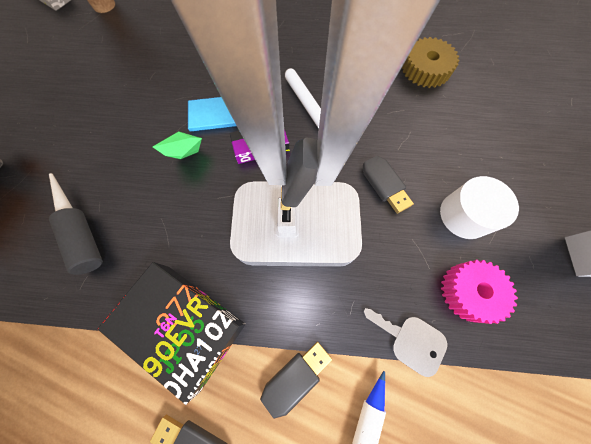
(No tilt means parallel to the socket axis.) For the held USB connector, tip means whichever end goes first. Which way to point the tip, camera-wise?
Toward the camera.
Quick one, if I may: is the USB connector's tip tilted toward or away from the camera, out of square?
Away
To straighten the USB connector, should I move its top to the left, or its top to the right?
Top to the left
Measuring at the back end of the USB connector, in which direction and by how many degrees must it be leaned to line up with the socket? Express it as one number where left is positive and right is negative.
+15°
